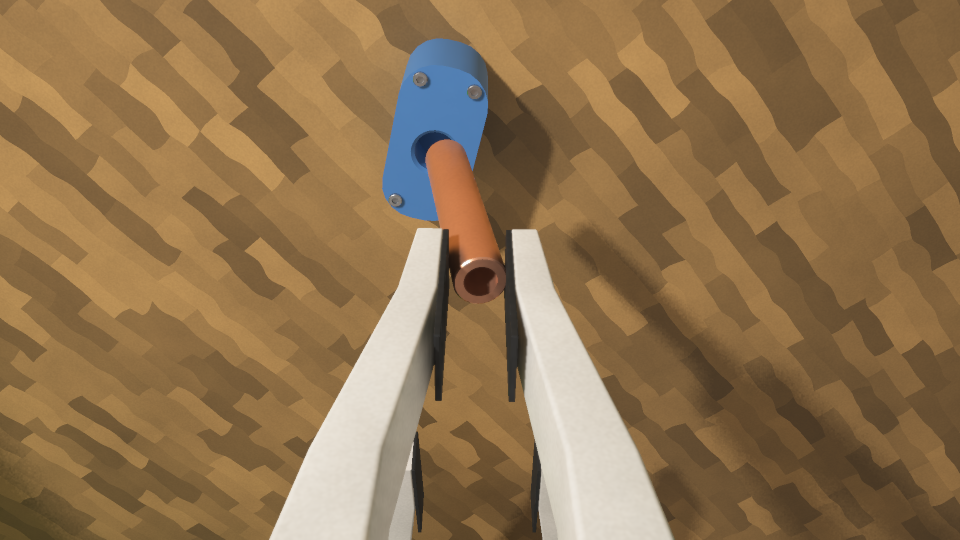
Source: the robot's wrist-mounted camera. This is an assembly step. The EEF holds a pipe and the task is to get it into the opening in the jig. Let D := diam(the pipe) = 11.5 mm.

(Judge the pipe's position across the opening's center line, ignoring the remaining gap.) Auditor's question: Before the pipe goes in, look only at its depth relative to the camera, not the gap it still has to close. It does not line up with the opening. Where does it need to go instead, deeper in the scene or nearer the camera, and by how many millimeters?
Deeper in the scene, 11 mm
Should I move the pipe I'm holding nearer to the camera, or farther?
I should move it farther.
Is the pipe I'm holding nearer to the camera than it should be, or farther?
It's nearer than it should be.
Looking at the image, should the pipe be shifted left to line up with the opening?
Yes
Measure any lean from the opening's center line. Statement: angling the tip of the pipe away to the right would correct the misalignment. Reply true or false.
true
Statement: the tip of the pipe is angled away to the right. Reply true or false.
false
